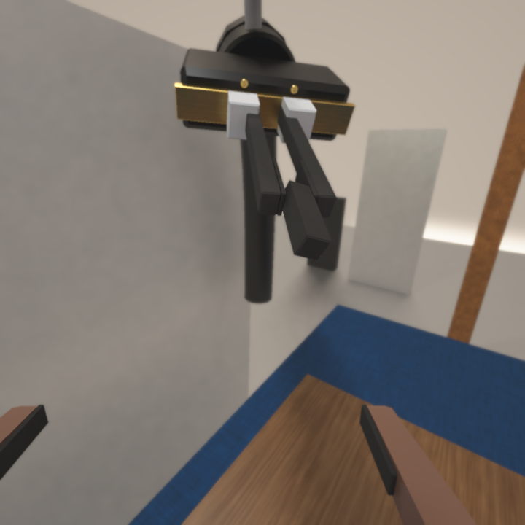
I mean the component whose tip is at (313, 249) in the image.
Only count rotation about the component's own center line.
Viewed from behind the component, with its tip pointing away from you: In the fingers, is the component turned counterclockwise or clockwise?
counterclockwise
